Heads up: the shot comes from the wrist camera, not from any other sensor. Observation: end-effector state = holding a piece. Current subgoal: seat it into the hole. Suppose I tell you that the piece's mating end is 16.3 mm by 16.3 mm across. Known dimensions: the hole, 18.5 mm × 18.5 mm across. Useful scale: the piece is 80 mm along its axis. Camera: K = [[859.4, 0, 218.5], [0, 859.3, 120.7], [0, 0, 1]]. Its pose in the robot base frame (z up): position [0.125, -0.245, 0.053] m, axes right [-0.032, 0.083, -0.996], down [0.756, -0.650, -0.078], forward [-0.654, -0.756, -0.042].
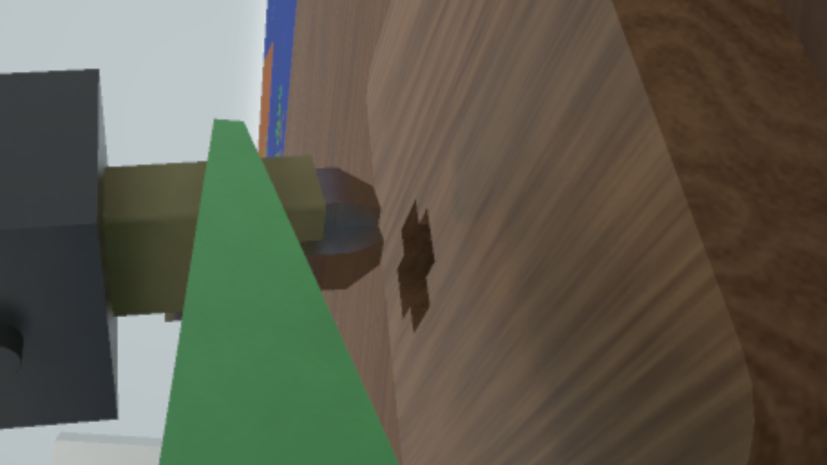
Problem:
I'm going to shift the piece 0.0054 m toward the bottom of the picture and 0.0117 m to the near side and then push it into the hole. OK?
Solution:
No. That move goes the wrong way. Tilt the piece's tail end 8° toward the top of the picture, pivoting on its tip. Turn it 13° clockwise, as seen from its tail end. Shift the piece 0.0054 m toward the bottom of the picture and 0.0117 m to the far side. Then guide it straight in.
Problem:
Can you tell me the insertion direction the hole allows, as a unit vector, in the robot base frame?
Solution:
[0.00, 0.00, -1.00]
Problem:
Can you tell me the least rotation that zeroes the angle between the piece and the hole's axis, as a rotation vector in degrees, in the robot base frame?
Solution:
[-3, -7, 0]
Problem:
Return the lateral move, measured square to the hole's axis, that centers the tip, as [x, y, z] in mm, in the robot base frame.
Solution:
[-1.9, -12.7, 0.0]
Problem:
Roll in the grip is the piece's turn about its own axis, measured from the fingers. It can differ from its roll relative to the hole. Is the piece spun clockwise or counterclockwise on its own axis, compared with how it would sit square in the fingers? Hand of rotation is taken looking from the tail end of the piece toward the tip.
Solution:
clockwise
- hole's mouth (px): (414, 265)
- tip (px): (372, 225)
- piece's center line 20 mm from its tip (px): (230, 234)
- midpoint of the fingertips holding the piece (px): (218, 212)
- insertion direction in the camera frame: [1.00, 0.08, 0.04]
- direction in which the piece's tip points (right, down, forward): [0.99, -0.06, 0.09]
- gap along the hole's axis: 0.0095 m
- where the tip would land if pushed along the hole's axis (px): (439, 230)
